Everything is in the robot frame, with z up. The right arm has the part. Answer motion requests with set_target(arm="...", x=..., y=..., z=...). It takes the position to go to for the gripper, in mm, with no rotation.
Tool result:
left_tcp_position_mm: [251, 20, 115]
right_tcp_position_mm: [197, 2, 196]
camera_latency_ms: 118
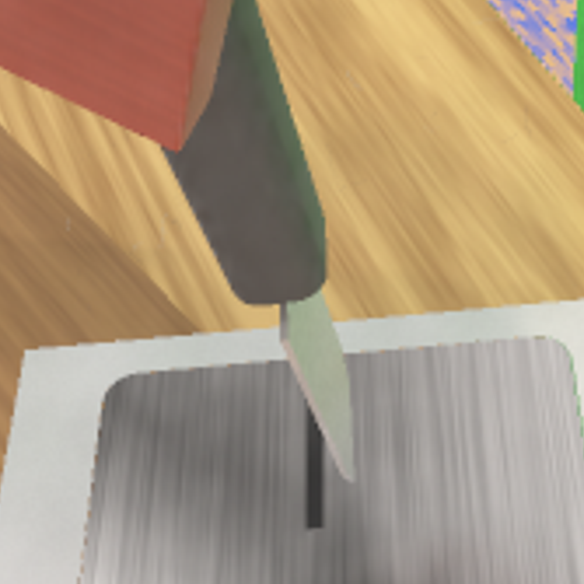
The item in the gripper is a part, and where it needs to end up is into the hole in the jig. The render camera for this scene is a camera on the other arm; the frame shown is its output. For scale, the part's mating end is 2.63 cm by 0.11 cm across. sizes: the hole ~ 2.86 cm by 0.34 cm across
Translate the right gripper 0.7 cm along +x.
set_target(arm="right", x=204, y=2, z=196)

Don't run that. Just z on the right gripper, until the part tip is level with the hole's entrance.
set_target(arm="right", x=197, y=2, z=189)
